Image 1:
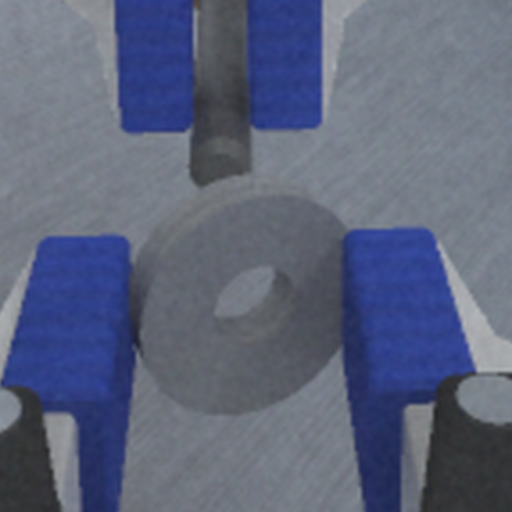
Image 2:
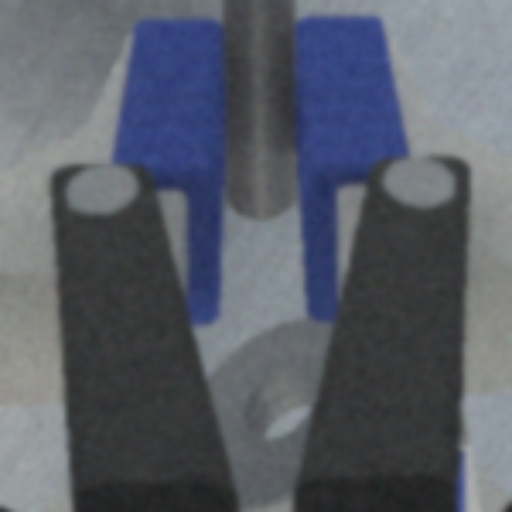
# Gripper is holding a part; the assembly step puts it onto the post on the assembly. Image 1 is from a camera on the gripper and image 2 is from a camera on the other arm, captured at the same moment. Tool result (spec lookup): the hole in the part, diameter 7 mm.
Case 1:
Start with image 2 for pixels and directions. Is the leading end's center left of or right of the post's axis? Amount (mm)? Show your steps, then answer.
Leading end at (279, 403), post at (261, 205)
Gap along the axis ≈ 19.4 mm
Pushed straight on, it lands at (276, 212)
Its miss has a component of 15.1 px right
Scale that way ≈ 11.26 px/mm
Offset = 15.1 / 11.26 = 1.3 mm
Final answer: right, 1.3 mm
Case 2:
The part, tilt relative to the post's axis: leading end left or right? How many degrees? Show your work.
Leading end at (279, 403)
10 mm back along its center line: (319, 491)
If it were straight, that would be at (280, 497)
The difference has a component of 39.1 px right
At about 10.8 px/mm, that's 39.1 / 10.8 = 3.6 mm
Its tail end leans asin(3.6 / 10) = 21° that way, so its leading end points left
Final answer: left, 21 deg
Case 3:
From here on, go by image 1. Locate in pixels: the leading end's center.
(235, 279)
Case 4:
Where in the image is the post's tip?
(220, 172)
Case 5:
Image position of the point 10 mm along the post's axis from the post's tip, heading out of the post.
(220, 228)
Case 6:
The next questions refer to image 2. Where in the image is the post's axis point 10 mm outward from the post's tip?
(262, 304)
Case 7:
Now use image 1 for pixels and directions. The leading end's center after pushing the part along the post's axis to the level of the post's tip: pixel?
(234, 163)
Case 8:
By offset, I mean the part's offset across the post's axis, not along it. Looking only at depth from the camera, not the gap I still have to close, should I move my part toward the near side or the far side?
Toward the far side.
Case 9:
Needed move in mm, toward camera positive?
-1.0 mm
